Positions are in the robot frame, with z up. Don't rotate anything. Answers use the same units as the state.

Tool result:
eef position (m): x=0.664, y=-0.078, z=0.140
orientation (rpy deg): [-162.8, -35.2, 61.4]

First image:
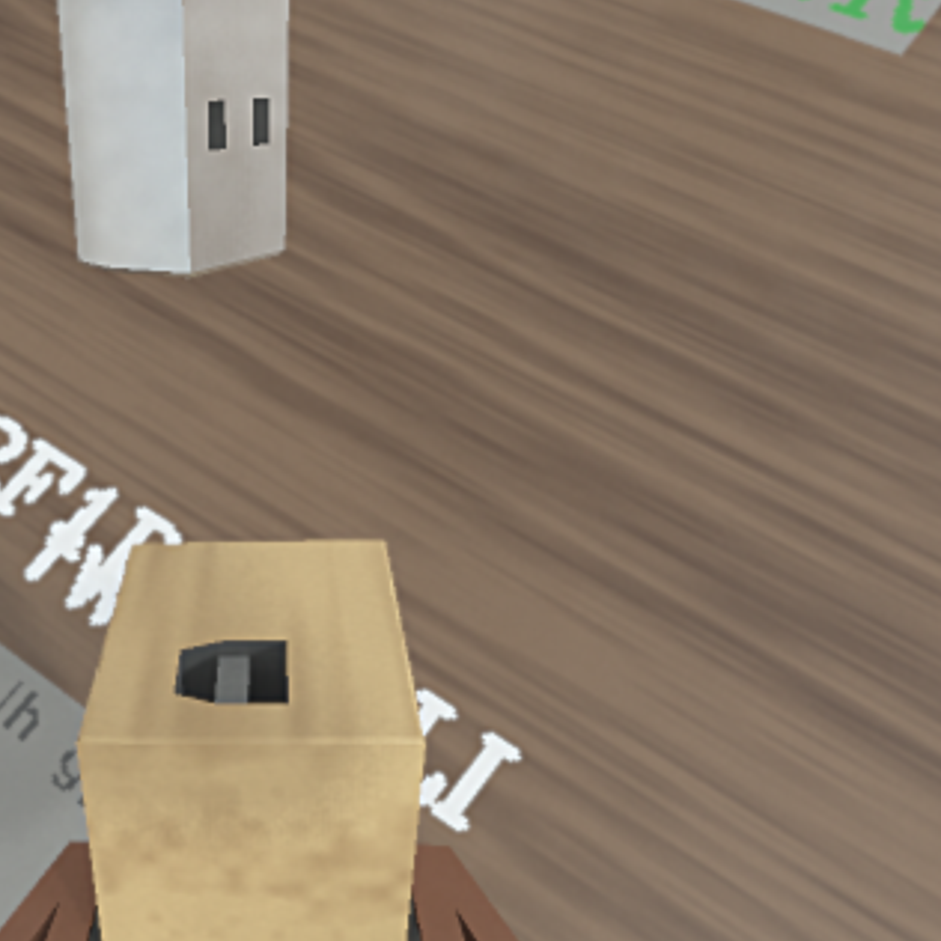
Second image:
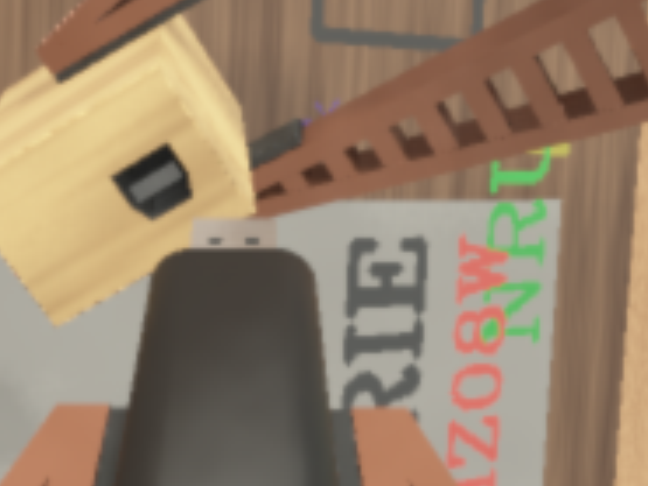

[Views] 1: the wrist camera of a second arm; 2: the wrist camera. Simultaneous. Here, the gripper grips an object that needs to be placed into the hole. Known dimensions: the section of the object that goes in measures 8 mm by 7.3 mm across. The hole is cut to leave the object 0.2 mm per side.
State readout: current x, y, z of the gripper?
x=0.664, y=-0.078, z=0.140
